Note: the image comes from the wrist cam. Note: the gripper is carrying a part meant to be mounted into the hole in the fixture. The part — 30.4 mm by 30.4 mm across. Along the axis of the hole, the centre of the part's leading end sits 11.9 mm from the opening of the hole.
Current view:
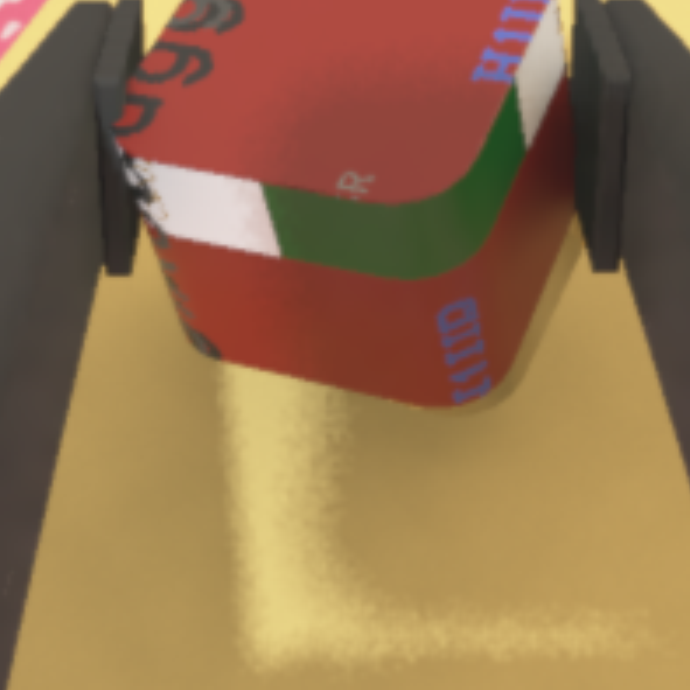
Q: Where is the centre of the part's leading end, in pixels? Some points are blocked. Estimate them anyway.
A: (383, 250)

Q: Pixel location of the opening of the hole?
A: (401, 253)

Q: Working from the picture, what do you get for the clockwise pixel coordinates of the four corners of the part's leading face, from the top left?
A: (295, 106), (599, 157), (489, 424), (158, 348)

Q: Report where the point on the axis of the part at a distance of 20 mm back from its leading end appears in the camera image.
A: (344, 88)

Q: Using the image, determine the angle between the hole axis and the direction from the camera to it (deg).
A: 39 degrees

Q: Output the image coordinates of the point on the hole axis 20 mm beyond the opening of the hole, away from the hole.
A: (391, 111)

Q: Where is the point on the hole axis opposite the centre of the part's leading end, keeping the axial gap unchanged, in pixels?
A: (395, 171)

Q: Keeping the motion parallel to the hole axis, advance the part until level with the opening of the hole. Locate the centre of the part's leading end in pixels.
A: (389, 331)

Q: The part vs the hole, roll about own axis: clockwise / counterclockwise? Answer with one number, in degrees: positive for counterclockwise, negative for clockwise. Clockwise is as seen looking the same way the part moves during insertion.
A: 2

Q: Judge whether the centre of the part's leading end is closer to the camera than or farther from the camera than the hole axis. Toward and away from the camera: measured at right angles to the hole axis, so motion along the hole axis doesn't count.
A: Closer

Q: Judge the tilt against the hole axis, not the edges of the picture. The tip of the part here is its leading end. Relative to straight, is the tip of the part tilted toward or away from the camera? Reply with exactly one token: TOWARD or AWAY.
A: TOWARD

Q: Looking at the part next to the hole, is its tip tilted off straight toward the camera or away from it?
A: Its tip is tilted off toward the camera.

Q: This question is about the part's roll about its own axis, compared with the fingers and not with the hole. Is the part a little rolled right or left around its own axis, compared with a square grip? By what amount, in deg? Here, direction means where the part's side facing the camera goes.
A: Left, 23 degrees

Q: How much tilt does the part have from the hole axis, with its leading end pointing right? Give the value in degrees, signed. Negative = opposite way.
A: 6

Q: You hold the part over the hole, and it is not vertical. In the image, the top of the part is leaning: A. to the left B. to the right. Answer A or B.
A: A

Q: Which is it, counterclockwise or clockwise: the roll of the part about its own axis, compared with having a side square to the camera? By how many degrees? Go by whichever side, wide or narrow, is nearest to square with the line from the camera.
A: Clockwise, 31 degrees

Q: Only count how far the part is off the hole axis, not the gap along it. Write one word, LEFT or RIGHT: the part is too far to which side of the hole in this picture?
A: LEFT

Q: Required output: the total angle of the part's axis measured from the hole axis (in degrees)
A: 7 degrees
